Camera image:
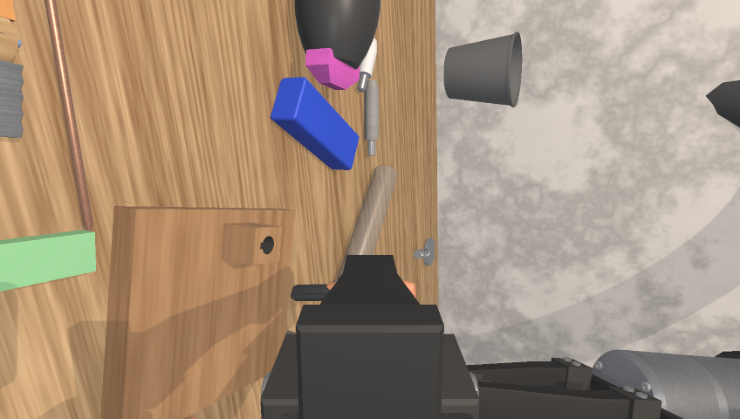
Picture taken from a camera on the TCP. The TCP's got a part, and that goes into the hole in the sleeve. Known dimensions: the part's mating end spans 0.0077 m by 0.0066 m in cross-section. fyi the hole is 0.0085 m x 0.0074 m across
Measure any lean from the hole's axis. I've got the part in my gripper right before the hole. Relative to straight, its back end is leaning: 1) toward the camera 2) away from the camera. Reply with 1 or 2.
2
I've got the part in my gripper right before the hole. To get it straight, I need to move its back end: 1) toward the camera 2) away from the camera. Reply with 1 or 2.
1
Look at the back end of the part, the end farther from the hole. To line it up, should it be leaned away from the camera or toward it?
Toward it
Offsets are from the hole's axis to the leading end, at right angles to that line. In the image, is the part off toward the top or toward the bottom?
Bottom
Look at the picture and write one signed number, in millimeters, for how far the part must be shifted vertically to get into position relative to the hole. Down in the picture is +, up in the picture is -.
-16.9 mm
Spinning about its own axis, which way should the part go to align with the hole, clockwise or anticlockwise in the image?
It should go clockwise.
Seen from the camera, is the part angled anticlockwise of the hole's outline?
Yes
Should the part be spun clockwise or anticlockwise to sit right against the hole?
clockwise
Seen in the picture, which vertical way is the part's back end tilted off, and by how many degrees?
Up, 11°
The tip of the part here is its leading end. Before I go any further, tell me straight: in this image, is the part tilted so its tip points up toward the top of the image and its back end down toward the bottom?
No
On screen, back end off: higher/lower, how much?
Higher, 11°
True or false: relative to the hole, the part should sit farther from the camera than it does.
False
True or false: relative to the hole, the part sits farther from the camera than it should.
True
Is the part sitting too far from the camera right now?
Yes
